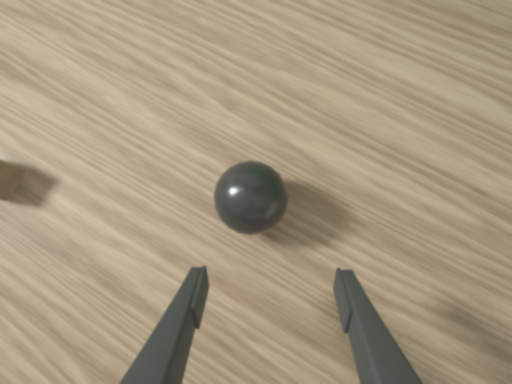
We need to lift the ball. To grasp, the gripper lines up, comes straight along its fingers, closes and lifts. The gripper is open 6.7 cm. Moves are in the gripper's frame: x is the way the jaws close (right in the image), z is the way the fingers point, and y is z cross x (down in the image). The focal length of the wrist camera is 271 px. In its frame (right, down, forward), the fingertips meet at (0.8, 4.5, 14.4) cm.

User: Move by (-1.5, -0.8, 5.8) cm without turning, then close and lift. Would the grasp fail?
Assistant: No.
